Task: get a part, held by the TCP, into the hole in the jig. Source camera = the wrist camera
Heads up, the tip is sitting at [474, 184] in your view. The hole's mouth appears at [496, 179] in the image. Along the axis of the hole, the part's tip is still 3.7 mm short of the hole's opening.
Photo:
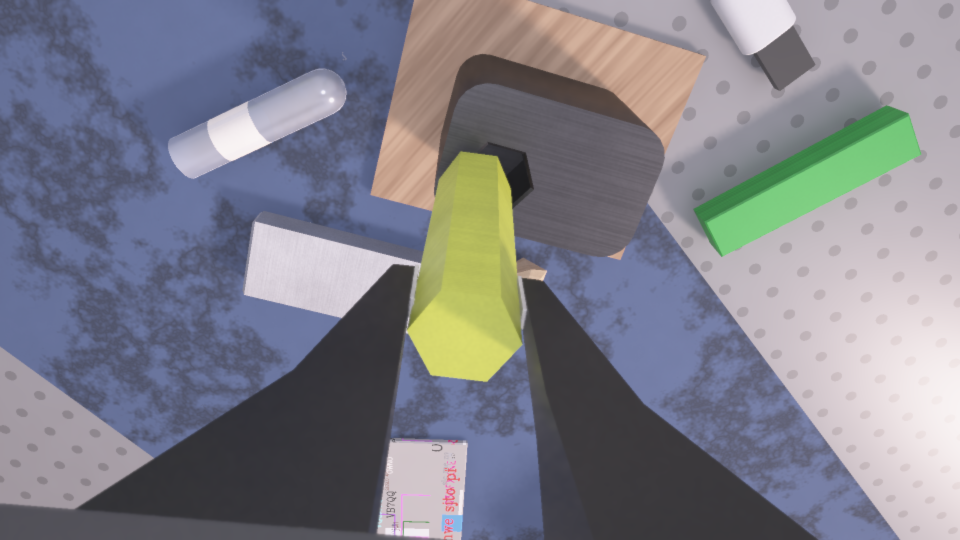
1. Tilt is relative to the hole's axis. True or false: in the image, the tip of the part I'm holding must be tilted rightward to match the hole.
False

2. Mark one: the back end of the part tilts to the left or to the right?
left

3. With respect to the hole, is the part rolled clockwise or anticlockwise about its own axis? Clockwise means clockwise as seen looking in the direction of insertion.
anticlockwise

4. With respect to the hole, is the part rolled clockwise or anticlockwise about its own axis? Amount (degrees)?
9 deg anticlockwise

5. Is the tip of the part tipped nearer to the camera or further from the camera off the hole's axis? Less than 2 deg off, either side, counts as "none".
none

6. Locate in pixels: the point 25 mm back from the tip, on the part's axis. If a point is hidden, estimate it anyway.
[472, 217]

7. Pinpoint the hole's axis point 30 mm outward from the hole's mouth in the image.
[502, 217]

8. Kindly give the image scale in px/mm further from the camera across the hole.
3.3

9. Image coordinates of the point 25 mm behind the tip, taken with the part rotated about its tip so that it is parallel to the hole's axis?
[476, 216]

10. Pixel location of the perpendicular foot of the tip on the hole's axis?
[497, 183]
